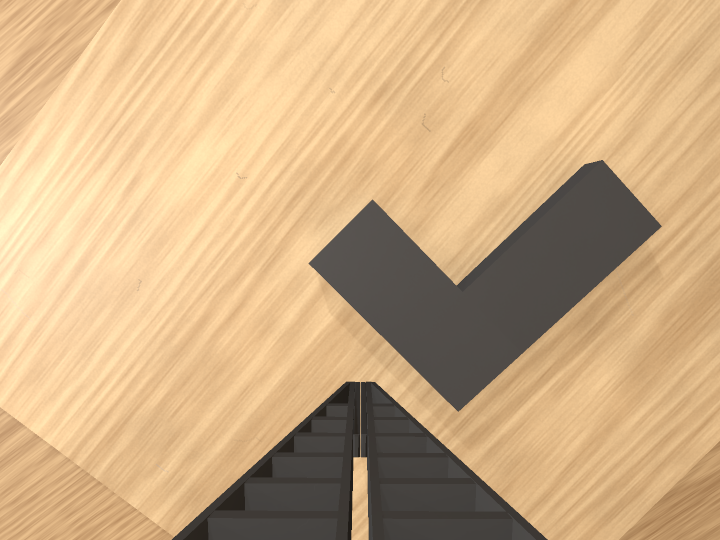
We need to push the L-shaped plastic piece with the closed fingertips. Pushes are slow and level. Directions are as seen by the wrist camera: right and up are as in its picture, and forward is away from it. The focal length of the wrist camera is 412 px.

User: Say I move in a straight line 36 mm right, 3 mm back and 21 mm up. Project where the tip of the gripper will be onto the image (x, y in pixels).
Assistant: [464, 332]

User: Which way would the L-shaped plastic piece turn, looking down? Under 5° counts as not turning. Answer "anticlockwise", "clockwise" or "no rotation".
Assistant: anticlockwise

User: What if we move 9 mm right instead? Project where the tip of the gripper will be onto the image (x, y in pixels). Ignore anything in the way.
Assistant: [386, 390]

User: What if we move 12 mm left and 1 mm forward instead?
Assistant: [327, 389]

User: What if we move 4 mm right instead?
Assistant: [372, 390]

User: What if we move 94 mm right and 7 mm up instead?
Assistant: [629, 369]

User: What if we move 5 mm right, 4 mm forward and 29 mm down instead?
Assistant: [374, 468]
